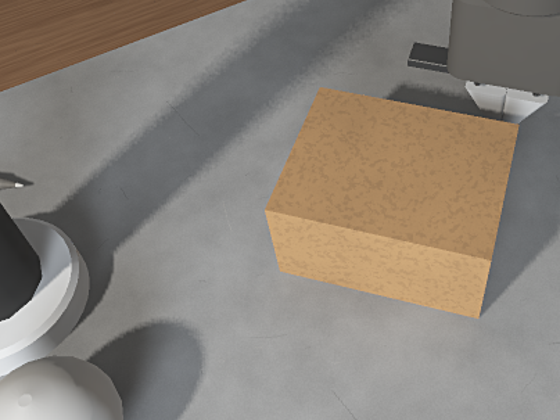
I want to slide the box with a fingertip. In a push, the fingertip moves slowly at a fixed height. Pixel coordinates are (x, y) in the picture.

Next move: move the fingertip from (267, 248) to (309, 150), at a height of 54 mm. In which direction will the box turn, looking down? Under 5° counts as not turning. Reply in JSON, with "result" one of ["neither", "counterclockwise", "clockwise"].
{"result": "clockwise"}
